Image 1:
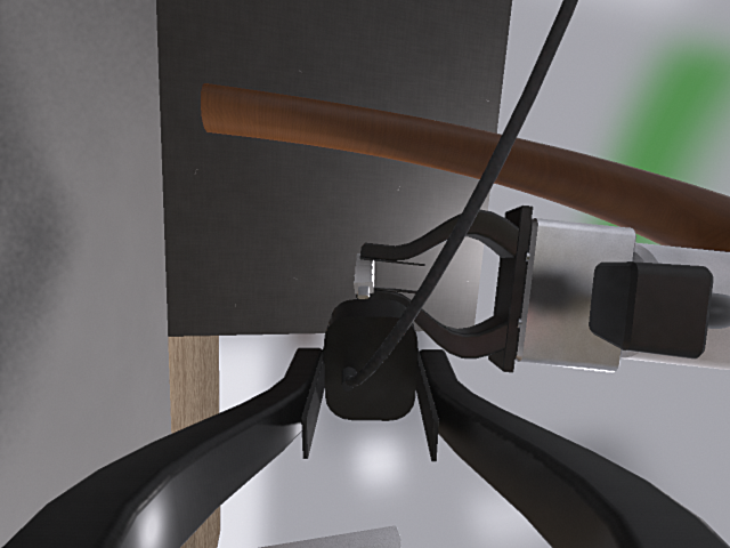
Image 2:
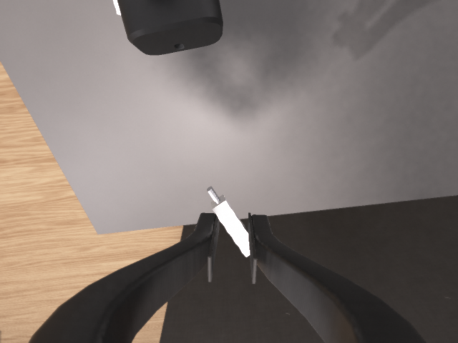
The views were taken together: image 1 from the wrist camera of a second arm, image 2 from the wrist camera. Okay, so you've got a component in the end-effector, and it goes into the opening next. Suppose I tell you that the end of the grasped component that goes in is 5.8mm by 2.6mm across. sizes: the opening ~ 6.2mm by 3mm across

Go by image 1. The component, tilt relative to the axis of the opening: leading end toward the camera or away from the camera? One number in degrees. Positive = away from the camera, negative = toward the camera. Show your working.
Leading end at (363, 296)
30 mm back along its center line: (365, 263)
If it were straight, that would be at (364, 281)
The difference has a component of 18.3 px toward the camera
At about 1.71 px/mm, that's 18.3 / 1.71 = 10.7 mm
Its tail end leans asin(10.7 / 30) = 21° that way, so its leading end points away from the camera
Final answer: 21
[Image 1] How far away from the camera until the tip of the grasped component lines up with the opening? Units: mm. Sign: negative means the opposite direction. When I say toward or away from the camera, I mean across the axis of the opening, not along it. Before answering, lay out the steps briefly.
Image 1: leading end at (363, 296), opening at (352, 348)
Image 2: leading end at (209, 188), opening at (179, 46)
Let g be the gap along the axis, d the offset away from image 1's camera, and s the offset to the right in image 1
s ≈ 2.2 mm
In image 1 it looks 25.4 mm out along the axis: 0.44 g - 0.9 d + 0.02 s = 25.4
In image 2 it looks 55.8 mm out along the axis: 0.96 g + 0.05 d - 0.27 s = 55.8
Solving: g = 58.7 mm, d = 0.5 mm
Final answer: -0.5
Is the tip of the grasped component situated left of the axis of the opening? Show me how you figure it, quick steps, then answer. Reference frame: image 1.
Leading end at (363, 296), opening at (352, 348)
Gap along the axis ≈ 58.7 mm
Pushed straight in, it lands at (358, 351)
Its miss has a component of 6.6 px right
Scale that way ≈ 3.06 px/mm
Offset = 6.6 / 3.06 = 2.2 mm
Final answer: No
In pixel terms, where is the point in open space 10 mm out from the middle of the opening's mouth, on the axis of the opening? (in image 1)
(353, 336)
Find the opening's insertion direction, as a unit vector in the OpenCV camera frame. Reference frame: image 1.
[-0.02, 0.24, -0.97]
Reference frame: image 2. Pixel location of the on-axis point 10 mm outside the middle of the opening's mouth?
(185, 74)
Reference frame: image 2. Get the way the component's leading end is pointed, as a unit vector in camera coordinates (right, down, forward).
[-0.53, -0.82, -0.23]
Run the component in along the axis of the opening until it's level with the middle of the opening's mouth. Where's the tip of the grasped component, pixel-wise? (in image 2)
(176, 45)
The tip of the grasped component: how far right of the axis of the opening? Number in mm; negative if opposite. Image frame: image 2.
-1.0
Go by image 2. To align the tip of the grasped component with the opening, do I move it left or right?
Right
